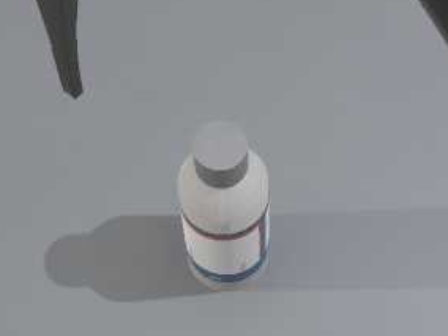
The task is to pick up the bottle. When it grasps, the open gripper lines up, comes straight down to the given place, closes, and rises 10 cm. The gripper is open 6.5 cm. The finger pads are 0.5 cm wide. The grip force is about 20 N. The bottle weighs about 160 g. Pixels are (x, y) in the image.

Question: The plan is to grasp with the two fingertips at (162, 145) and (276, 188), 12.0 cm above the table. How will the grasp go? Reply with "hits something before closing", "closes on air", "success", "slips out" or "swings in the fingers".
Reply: success
